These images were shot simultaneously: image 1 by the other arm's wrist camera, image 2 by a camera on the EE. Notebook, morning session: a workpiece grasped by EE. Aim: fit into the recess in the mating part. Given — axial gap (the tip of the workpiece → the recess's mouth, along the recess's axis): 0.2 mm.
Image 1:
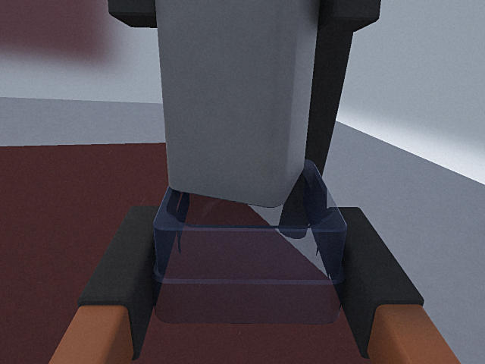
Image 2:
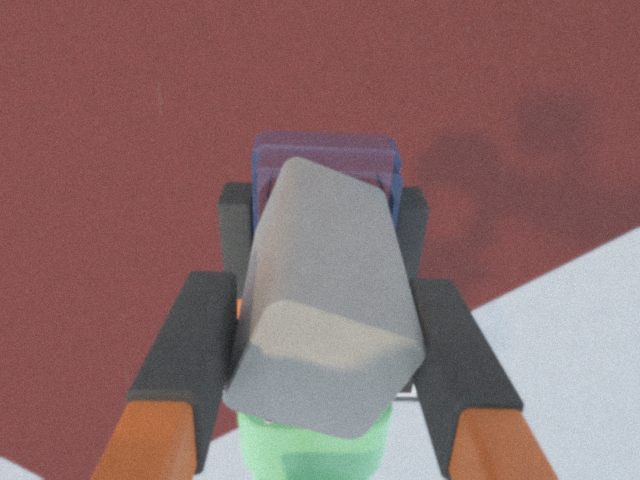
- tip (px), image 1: (240, 175)
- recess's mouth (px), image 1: (248, 186)
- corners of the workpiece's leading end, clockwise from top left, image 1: (165, 188), (213, 151), (304, 164), (279, 210)
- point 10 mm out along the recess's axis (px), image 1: (249, 147)
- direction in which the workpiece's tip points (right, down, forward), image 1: [-0.02, 0.91, 0.42]
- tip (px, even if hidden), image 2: (318, 217)
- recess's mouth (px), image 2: (324, 235)
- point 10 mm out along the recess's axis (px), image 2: (325, 255)
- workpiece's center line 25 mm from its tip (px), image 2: (319, 272)
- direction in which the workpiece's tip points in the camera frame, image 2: [-0.01, -0.55, 0.83]
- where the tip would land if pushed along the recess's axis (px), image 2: (318, 216)
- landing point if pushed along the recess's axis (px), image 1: (240, 176)

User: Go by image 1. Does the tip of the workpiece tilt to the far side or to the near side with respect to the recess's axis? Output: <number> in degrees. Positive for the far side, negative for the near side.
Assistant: 0

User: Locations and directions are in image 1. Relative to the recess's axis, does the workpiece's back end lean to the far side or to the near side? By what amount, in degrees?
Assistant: 0°

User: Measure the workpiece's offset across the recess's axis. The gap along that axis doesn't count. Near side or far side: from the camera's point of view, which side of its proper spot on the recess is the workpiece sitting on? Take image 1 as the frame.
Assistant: Far side

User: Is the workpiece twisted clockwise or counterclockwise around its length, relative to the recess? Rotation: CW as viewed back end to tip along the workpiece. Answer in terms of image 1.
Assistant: clockwise

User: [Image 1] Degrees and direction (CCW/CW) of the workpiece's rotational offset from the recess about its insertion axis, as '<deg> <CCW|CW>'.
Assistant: 21 CW

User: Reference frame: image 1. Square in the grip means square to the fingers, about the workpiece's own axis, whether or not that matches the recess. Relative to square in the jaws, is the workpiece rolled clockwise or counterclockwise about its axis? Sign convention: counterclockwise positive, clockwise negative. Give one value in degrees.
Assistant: -21
